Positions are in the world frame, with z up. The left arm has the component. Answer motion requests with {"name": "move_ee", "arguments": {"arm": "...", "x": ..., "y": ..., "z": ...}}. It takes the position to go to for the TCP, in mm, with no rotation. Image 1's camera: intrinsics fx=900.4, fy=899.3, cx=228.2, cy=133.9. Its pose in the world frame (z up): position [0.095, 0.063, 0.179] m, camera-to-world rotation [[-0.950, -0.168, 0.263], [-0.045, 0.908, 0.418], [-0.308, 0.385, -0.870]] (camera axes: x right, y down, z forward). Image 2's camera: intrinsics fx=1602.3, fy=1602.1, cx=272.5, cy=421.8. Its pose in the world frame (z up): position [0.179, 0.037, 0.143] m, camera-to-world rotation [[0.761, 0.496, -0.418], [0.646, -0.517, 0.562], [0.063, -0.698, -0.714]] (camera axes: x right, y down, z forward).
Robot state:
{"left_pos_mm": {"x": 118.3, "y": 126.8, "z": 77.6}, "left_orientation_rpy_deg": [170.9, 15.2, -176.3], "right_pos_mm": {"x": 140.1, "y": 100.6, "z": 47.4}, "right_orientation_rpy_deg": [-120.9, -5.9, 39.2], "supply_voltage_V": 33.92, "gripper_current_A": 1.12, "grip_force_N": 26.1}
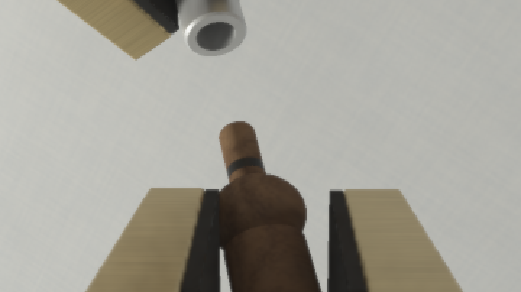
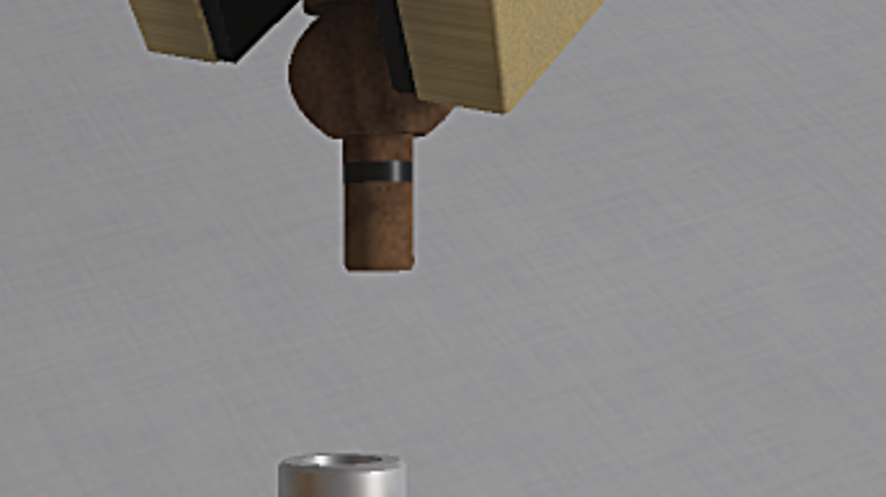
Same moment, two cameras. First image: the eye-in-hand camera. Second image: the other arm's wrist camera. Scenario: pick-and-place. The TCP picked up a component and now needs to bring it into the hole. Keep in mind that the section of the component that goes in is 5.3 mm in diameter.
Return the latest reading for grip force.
26.1 N
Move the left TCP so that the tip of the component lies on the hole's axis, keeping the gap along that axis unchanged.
{"name": "move_ee", "arguments": {"arm": "left", "x": 118.0, "y": 121.8, "z": 80.4}}
